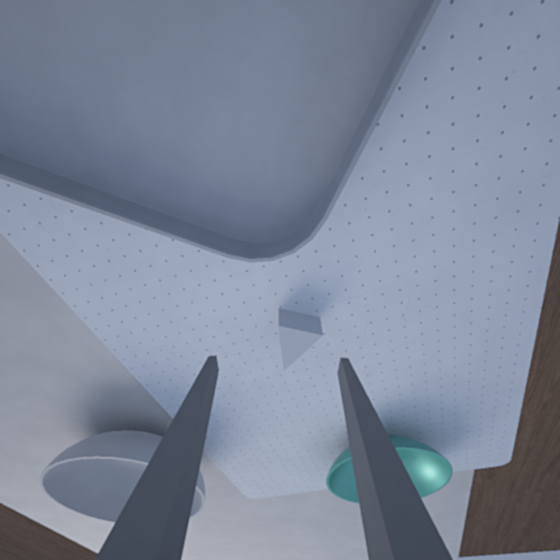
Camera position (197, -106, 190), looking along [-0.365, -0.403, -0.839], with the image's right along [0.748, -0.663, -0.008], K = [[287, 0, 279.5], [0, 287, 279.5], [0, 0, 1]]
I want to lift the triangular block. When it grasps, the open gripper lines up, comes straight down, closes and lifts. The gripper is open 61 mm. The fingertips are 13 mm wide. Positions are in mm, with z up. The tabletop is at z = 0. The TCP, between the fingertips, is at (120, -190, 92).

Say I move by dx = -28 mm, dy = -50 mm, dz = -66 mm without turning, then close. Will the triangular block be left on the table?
Yes

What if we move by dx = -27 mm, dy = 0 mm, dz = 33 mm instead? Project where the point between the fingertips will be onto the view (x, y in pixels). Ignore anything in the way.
(231, 450)

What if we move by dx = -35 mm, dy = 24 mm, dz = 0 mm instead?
(196, 371)
